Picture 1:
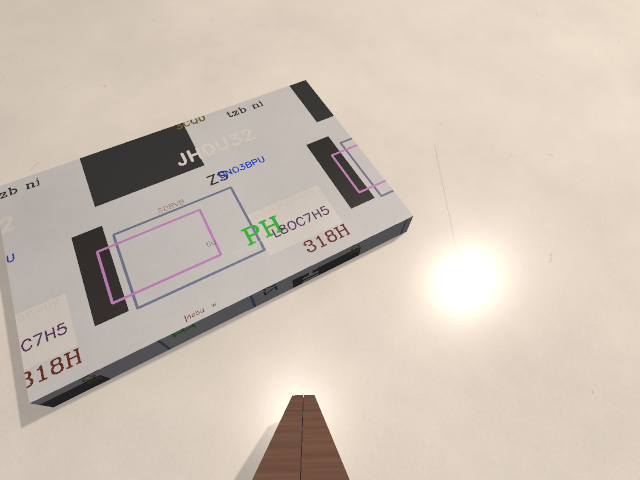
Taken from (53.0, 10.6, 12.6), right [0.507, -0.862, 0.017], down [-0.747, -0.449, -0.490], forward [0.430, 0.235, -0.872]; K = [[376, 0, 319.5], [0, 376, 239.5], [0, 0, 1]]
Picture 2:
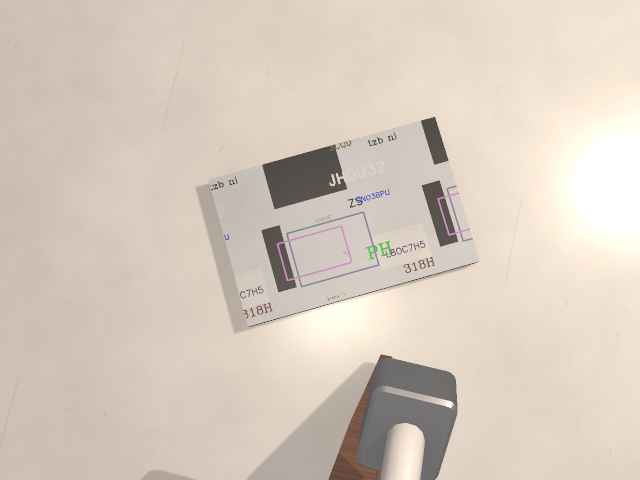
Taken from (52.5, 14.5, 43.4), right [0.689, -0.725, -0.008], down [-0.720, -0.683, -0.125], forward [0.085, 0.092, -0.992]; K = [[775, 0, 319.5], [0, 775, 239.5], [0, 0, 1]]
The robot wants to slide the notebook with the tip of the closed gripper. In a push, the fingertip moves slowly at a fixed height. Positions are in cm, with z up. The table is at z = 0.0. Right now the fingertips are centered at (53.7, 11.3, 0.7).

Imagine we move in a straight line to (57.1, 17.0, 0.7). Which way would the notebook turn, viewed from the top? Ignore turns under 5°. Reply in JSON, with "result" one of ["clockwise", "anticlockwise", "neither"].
{"result": "neither"}

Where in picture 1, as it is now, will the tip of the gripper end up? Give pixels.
(218, 235)

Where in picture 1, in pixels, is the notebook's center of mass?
(205, 210)

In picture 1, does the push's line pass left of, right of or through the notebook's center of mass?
Through it
